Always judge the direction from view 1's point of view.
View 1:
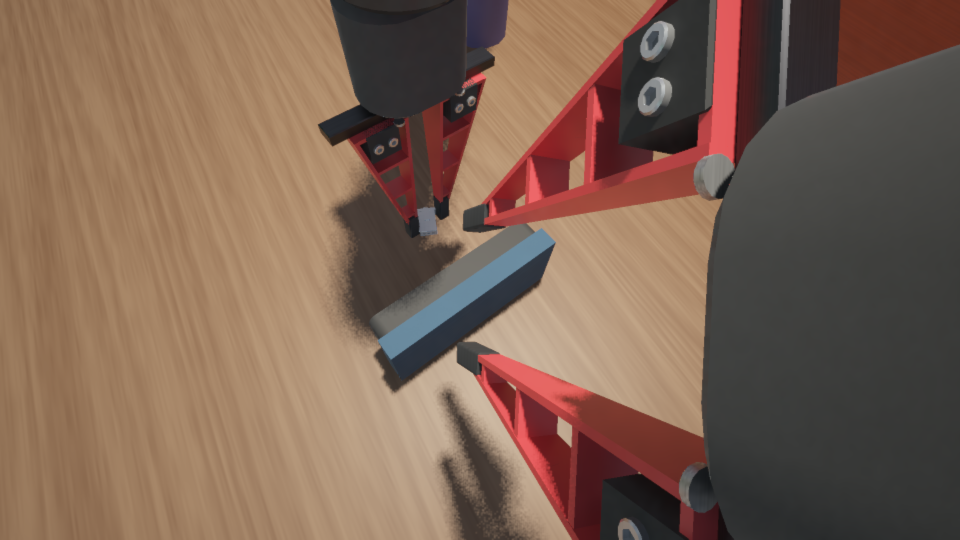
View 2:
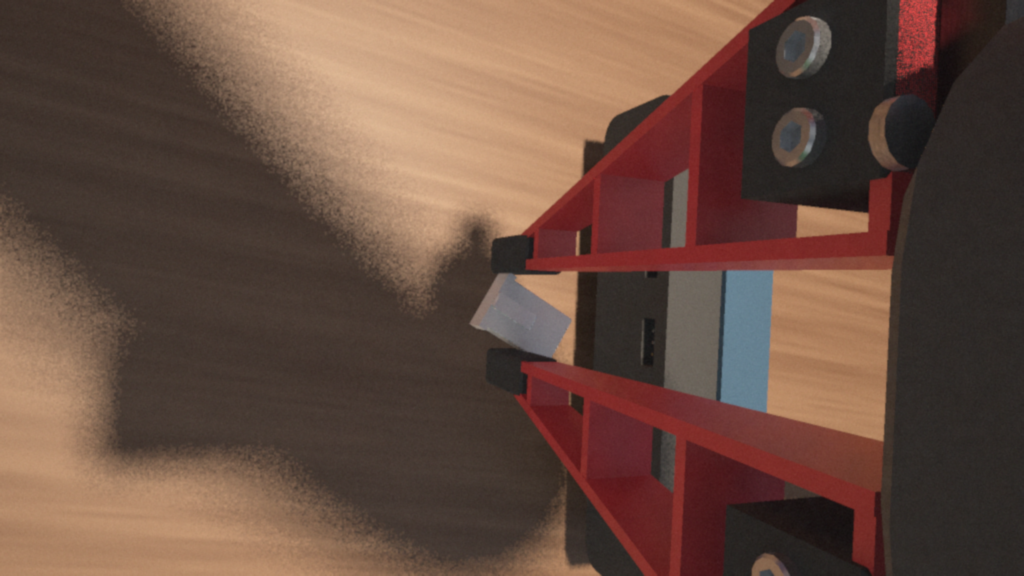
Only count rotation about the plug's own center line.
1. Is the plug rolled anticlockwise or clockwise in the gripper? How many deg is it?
0°

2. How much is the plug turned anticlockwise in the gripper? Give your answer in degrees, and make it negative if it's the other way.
0
